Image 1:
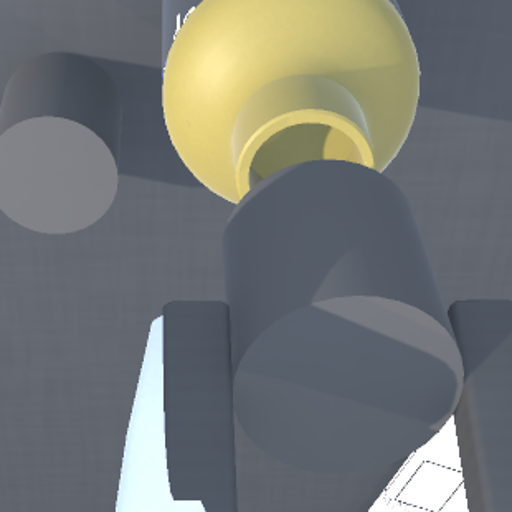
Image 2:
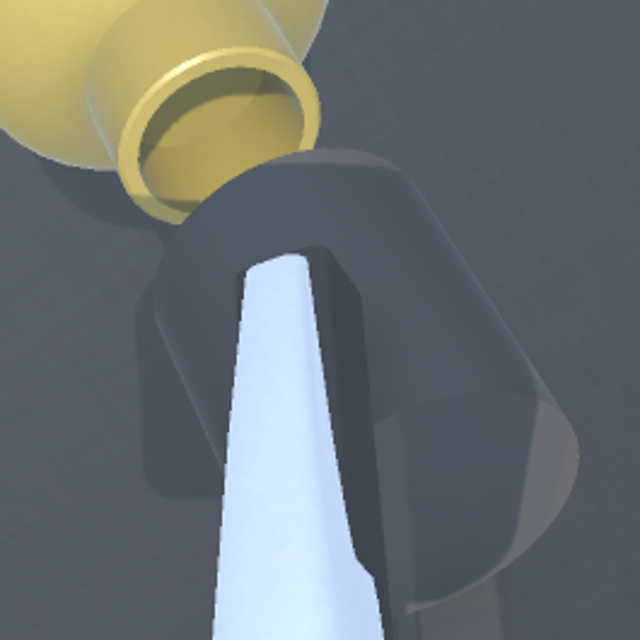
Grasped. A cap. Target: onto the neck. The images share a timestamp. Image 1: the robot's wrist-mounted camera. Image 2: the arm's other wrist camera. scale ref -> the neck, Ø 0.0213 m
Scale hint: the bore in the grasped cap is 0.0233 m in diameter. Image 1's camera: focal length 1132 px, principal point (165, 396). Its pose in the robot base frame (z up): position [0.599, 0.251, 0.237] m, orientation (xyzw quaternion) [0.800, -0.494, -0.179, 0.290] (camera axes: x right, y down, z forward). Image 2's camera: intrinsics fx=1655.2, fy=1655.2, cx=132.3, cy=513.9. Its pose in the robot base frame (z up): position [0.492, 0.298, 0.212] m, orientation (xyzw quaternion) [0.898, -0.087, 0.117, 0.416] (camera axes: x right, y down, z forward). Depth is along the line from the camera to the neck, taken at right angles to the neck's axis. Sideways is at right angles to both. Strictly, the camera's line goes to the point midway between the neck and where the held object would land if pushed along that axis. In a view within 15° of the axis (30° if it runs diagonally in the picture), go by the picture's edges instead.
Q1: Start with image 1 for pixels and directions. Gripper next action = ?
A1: It's lined up and straight, so push it straight on.
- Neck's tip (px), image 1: (306, 175)
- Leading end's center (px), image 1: (319, 245)
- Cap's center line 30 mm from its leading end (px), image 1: (346, 383)
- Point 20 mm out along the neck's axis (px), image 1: (320, 247)
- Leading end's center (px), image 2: (290, 267)
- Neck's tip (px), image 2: (221, 143)
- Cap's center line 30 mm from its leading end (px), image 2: (417, 502)
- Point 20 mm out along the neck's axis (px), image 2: (290, 269)
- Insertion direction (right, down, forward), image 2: [-0.28, -0.73, 0.63]
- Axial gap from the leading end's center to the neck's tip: 19.9 mm
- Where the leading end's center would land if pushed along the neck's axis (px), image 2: (222, 141)
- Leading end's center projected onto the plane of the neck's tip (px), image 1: (305, 174)
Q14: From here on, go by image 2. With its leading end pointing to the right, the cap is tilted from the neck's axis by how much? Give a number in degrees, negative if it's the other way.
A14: 0
